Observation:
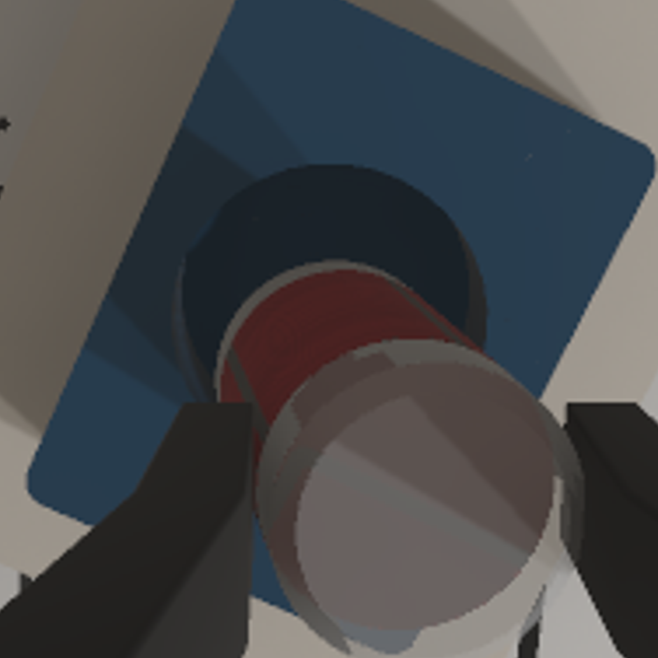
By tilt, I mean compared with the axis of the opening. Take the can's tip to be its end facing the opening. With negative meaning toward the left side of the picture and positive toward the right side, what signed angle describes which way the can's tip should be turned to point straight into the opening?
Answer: +7°

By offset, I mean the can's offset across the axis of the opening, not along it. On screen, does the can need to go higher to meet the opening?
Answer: Yes
